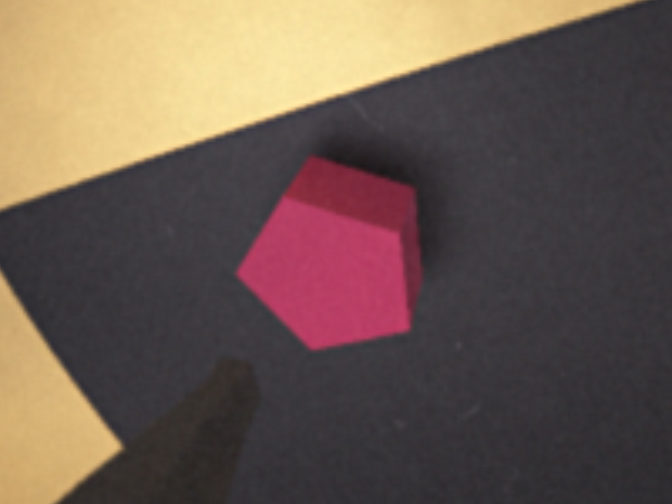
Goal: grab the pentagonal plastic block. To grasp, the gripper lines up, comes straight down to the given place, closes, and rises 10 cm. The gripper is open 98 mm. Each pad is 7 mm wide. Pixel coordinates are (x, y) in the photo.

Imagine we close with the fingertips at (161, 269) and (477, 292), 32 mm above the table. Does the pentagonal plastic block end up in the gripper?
No
